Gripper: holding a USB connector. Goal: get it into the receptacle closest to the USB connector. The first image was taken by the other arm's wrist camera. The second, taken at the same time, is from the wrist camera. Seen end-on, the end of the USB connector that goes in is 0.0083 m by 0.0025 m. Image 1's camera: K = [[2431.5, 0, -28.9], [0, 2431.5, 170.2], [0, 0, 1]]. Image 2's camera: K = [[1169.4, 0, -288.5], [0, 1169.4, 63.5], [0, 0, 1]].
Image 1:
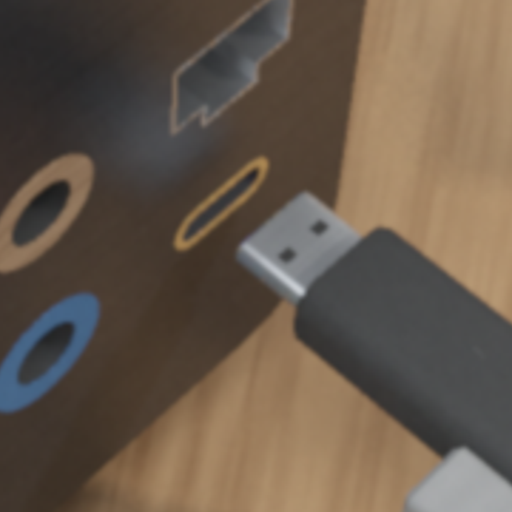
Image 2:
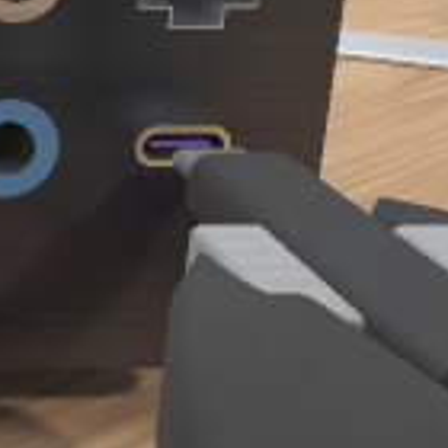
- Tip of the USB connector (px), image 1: (270, 224)
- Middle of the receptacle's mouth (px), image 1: (221, 203)
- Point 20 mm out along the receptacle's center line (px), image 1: (415, 360)
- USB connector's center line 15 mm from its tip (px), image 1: (417, 343)
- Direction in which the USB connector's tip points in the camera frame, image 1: [-0.68, -0.58, 0.44]
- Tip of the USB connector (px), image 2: (209, 158)
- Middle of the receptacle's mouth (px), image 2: (182, 146)
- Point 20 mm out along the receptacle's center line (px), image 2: (267, 220)
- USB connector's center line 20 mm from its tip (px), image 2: (302, 237)
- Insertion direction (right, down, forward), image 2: [-0.01, -0.27, 0.96]
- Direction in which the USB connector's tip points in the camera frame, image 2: [-0.01, -0.27, 0.96]
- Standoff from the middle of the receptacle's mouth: 0.41 cm
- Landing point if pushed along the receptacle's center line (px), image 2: (193, 145)
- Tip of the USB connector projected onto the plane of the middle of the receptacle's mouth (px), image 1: (231, 193)
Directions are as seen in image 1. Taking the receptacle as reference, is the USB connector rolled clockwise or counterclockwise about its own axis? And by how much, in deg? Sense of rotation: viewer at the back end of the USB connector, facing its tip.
Clockwise, 0.9°
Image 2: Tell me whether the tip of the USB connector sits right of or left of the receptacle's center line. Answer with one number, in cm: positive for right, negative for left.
0.12
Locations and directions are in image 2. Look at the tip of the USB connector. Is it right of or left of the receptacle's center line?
Right
